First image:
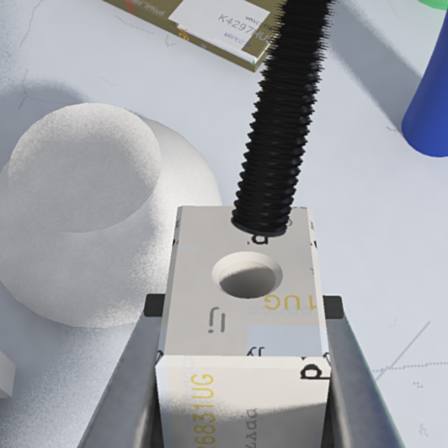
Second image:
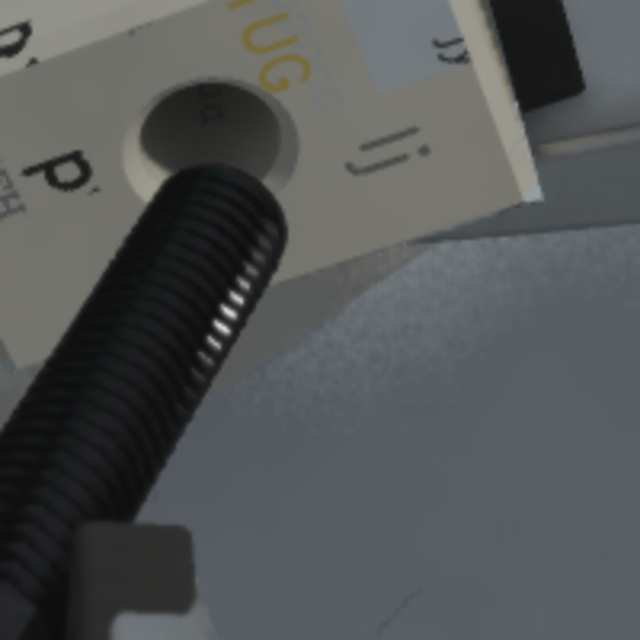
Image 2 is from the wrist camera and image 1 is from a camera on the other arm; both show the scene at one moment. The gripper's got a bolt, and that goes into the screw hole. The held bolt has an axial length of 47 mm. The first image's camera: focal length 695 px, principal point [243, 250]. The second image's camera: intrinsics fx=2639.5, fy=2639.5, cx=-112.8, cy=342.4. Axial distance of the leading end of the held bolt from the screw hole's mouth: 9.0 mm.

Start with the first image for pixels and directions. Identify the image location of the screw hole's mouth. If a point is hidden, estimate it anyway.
[247, 274]

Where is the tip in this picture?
[258, 227]

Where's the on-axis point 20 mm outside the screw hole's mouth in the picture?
[249, 154]

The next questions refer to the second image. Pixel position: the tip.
[221, 221]

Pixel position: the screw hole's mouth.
[210, 151]

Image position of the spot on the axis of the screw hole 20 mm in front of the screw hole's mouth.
[233, 366]

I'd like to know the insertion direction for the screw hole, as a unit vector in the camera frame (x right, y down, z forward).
[0.04, -0.62, 0.78]

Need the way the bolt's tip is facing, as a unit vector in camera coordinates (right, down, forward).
[0.40, -0.54, 0.74]

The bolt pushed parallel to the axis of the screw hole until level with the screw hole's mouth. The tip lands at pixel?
[211, 130]

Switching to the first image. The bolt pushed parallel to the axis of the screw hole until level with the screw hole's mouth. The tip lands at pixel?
[256, 277]

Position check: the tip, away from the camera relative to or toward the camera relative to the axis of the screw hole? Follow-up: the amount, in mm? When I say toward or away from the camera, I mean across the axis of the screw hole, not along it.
0.6 mm toward

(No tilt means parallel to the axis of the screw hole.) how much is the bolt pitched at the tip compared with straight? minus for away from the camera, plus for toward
+19°

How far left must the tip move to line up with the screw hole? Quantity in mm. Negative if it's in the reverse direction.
1.3

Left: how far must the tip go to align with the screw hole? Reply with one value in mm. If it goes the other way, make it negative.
1.3

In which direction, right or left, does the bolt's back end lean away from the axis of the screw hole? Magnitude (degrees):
10° right

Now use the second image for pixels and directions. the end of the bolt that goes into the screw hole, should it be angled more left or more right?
left

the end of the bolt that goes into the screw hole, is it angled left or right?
right
